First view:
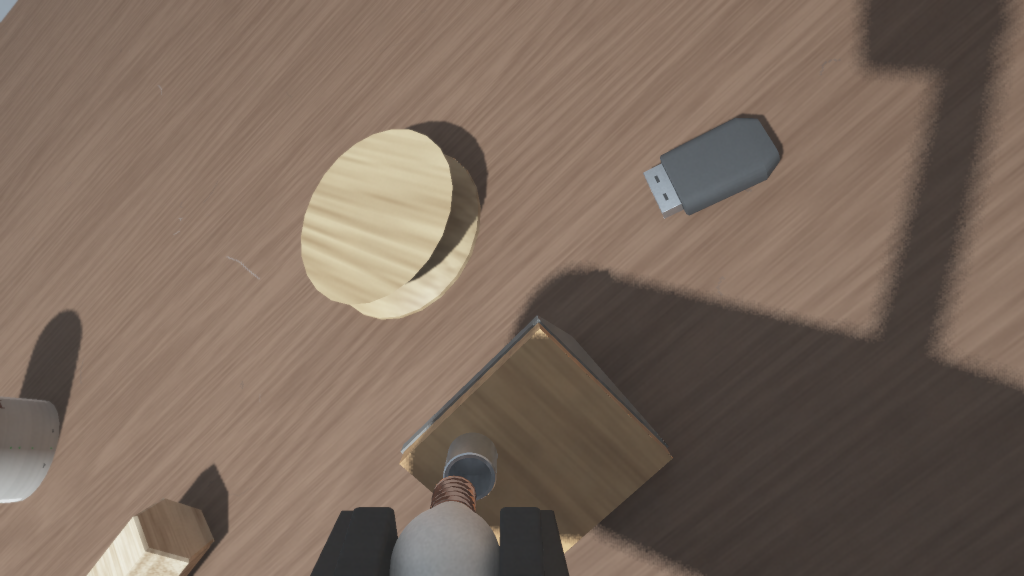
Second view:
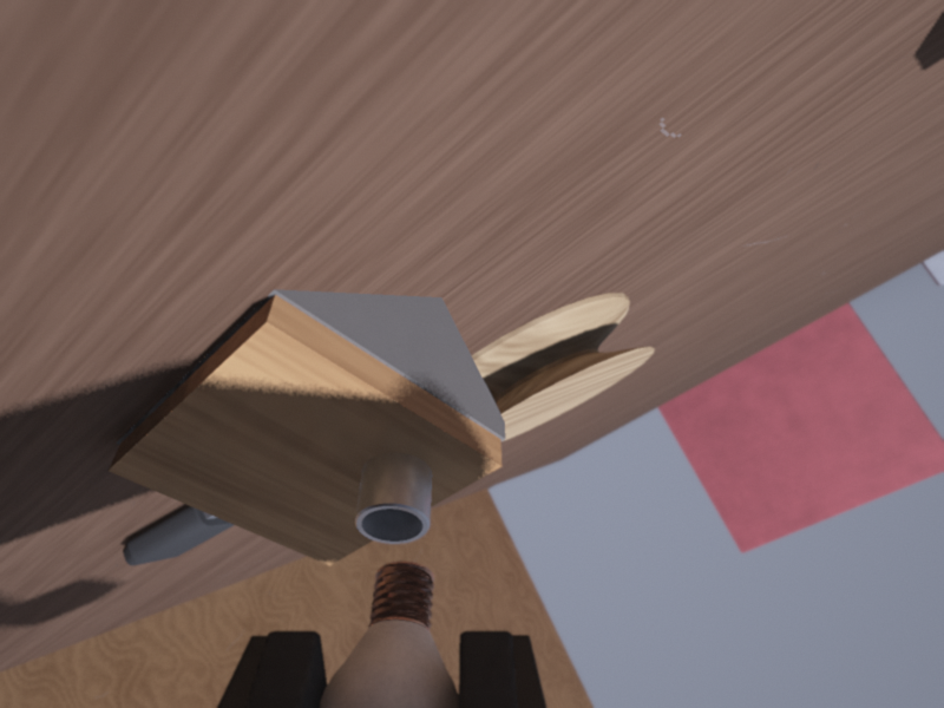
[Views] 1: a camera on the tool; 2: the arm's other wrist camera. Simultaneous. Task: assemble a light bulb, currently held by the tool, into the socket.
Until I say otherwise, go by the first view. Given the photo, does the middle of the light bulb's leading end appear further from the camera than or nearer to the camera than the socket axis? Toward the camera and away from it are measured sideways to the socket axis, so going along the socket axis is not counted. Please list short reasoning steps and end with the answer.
The first view: leading end at [454, 494], socket at [469, 477]
The second view: leading end at [405, 574], socket at [392, 525]
Let g be the gap along the axis, d the offset away from the first view's camera, and s the offset to the right in the first view
s ≈ -3.5 mm
In the first view it looks 4.5 mm out along the axis: 0.52 g + 0.86 d + 0.02 s = 4.5
In the second view it looks 9.3 mm out along the axis: 0.86 g - 0.51 d - 0.01 s = 9.3
Solving: g = 10.2 mm, d = -0.9 mm
Final answer: nearer

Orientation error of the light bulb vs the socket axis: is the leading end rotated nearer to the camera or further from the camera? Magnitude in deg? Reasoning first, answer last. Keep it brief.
Leading end at [454, 494]
20 mm back along its center line: [448, 544]
If it were straight, that would be at [446, 543]
The difference has a component of 0.7 px further from the camera
At about 3.8 px/mm, that's 0.7 / 3.8 = 0.2 mm
Its tail end leans asin(0.2 / 20) = 1° that way, so its leading end points nearer to the camera
Final answer: 1° nearer

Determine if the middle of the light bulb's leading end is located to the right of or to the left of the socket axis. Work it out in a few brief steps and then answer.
Leading end at [454, 494], socket at [469, 477]
Gap along the axis ≈ 10.3 mm
Pushed straight in, it lands at [458, 473]
Its miss has a component of 12.1 px to the left
Scale that way ≈ 3.44 px/mm
Offset = 12.1 / 3.44 = 3.5 mm
Final answer: left

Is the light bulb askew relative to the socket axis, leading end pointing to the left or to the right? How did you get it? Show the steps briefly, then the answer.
Leading end at [454, 494]
20 mm back along its center line: [448, 544]
If it were straight, that would be at [446, 543]
The difference has a component of 2.7 px to the right
At about 4.29 px/mm, that's 2.7 / 4.29 = 0.6 mm
Its tail end leans asin(0.6 / 20) = 2° that way, so its leading end points to the left
Final answer: left
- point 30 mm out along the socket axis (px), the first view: [460, 547]
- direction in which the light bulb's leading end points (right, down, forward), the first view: [-0.04, -0.21, 0.98]
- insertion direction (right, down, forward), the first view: [-0.01, -0.19, 0.98]
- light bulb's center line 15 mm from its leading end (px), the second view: [397, 650]
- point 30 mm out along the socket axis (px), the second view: [378, 675]
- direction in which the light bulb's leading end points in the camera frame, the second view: [0.02, -0.69, 0.73]
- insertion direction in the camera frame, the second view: [-0.01, -0.70, 0.72]
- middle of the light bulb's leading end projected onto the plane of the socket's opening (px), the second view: [408, 529]

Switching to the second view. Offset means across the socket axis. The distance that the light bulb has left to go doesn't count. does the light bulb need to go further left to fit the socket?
yes

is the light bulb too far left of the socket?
no
